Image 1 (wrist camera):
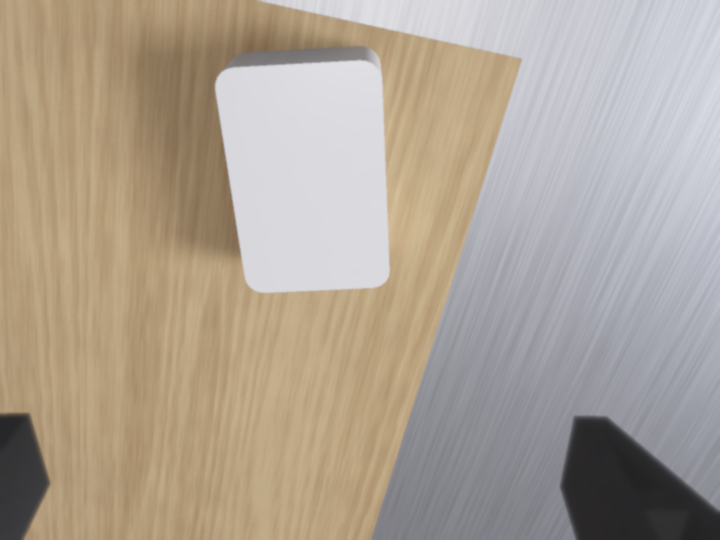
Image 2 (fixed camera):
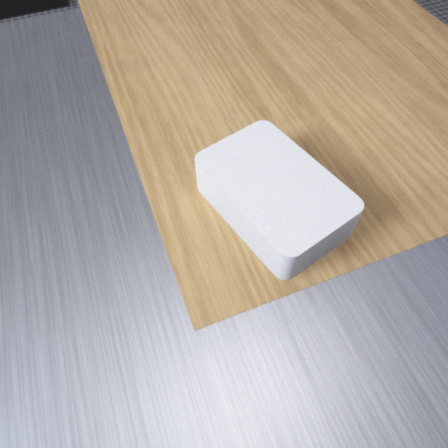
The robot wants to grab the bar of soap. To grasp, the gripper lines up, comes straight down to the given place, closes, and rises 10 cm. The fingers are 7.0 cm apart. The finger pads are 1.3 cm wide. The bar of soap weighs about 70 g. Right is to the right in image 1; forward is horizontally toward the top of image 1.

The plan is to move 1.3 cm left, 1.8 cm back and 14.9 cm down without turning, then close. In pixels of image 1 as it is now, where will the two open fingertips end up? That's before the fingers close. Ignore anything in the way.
[199, 175] and [405, 176]

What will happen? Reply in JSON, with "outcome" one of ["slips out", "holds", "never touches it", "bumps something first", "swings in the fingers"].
{"outcome": "holds"}
